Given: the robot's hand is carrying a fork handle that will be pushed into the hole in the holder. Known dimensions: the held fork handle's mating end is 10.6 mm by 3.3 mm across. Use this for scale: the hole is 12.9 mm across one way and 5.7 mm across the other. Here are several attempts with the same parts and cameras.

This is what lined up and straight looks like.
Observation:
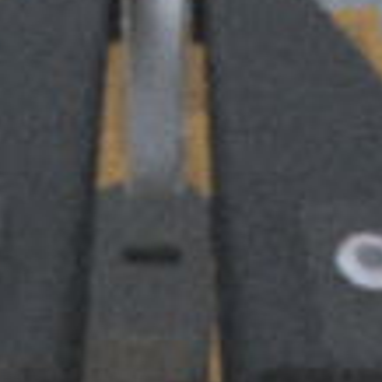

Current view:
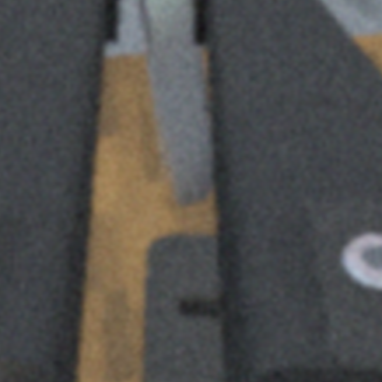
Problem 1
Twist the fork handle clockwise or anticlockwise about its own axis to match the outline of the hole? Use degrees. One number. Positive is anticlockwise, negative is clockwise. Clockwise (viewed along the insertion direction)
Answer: -21

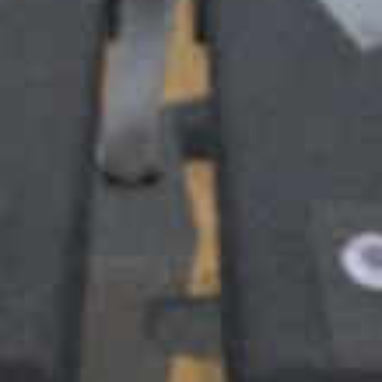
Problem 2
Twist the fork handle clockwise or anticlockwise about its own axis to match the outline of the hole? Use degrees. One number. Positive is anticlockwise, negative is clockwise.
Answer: 27

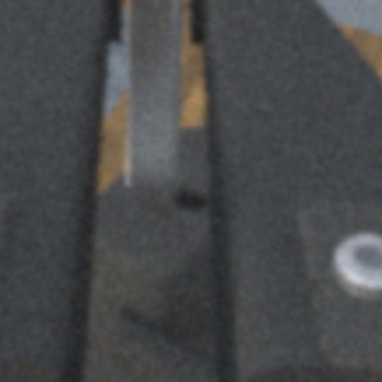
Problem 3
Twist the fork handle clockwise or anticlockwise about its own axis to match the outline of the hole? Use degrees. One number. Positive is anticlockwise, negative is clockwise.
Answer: -9
